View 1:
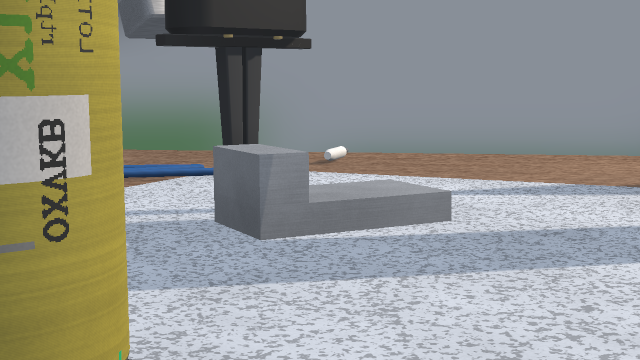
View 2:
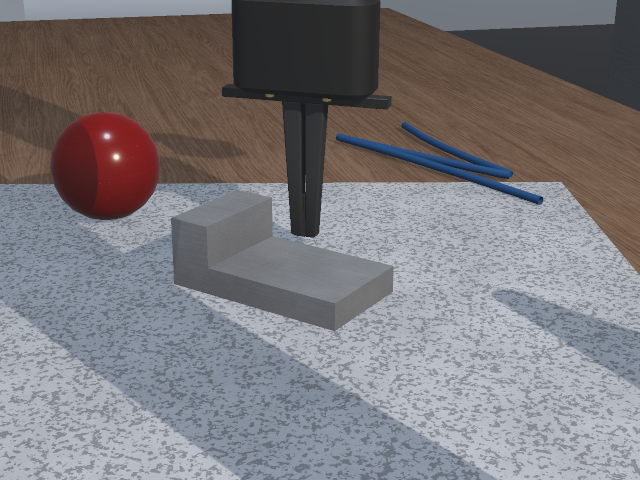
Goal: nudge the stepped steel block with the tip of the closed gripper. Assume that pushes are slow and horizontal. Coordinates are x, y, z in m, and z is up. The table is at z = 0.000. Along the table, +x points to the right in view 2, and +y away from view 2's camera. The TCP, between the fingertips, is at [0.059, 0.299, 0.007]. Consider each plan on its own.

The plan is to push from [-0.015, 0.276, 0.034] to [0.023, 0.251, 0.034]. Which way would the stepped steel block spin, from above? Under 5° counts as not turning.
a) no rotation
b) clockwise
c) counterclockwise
a

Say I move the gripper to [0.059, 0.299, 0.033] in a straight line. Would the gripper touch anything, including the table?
No

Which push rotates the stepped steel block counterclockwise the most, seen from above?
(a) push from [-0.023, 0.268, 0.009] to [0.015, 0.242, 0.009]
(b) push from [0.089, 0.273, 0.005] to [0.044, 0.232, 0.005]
(a)

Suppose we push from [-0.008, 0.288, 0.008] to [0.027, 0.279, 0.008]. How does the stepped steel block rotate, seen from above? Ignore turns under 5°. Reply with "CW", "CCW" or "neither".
CW

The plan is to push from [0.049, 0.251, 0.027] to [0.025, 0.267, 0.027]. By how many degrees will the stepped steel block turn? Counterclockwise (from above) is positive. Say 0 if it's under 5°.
11

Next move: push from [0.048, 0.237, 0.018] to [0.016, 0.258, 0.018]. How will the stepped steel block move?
It slides along with almost no turn.

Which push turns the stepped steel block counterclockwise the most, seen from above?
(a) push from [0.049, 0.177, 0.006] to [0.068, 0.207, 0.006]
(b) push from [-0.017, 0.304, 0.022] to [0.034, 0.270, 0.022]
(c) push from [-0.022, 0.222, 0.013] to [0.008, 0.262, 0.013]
(a)

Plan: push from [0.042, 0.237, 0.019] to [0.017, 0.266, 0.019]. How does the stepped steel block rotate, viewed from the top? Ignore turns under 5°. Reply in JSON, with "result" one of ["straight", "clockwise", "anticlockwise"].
{"result": "straight"}

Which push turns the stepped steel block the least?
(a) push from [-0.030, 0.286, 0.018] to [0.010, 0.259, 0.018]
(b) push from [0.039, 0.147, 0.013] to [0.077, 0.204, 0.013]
(a)

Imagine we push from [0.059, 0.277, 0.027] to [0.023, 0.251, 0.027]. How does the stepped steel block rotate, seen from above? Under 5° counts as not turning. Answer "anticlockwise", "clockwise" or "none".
anticlockwise

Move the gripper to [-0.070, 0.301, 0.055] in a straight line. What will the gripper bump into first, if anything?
Nothing

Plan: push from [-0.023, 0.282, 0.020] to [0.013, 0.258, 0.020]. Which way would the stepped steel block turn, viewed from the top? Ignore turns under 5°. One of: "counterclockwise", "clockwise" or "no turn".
no turn
